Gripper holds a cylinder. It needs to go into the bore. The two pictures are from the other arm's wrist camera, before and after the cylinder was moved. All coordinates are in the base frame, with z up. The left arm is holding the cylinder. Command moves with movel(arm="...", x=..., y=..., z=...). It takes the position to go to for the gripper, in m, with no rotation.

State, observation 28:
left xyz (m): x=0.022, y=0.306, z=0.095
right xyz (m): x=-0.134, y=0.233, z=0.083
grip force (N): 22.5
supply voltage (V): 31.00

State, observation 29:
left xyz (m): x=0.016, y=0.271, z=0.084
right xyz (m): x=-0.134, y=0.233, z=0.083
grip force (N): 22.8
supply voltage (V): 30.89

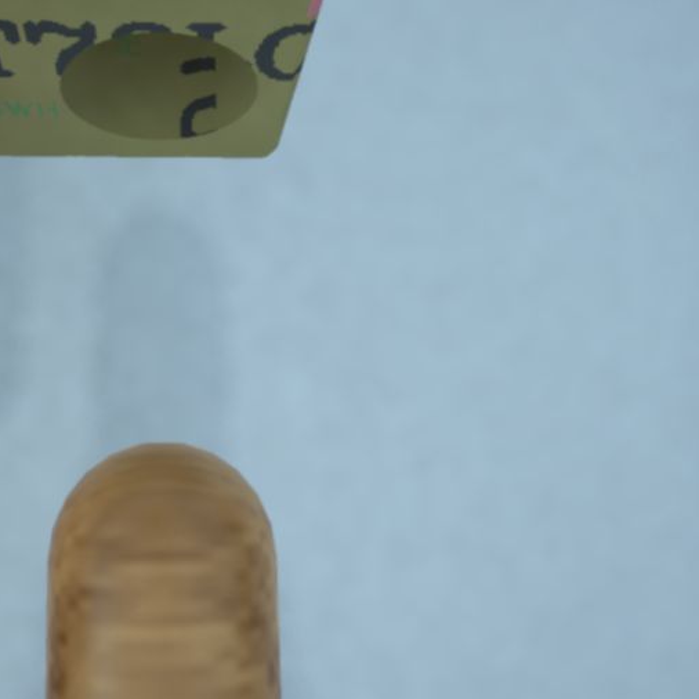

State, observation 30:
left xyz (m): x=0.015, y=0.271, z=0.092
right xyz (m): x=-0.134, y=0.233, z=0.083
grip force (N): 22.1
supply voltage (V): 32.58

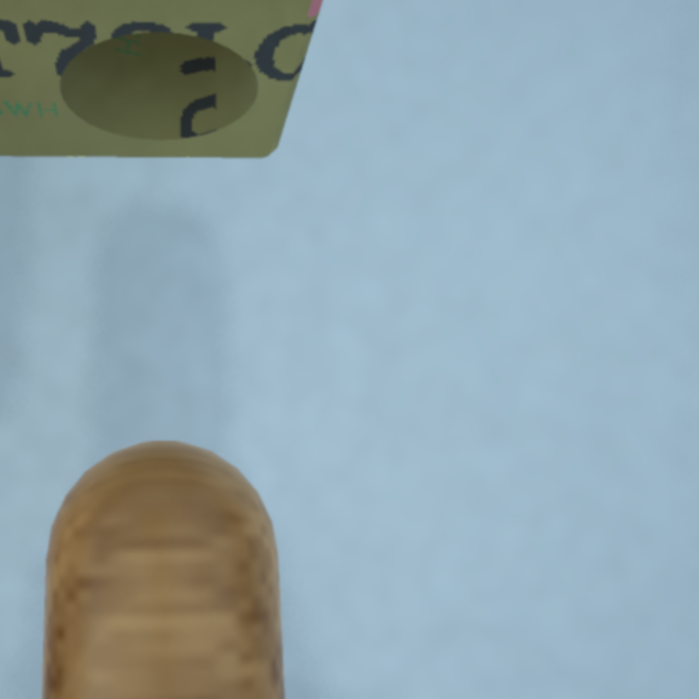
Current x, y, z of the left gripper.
x=0.015, y=0.271, z=0.092

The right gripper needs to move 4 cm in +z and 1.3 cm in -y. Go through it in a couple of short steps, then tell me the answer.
Now at x=-0.134, y=0.233, z=0.083
Move by x=0.000, y=-0.013, z=0.040
x: -0.134 + 0.000 = -0.134
y: 0.233 - 0.013 = 0.220
z: 0.083 + 0.040 = 0.123
Final answer: movel(arm="right", x=-0.134, y=0.220, z=0.123)
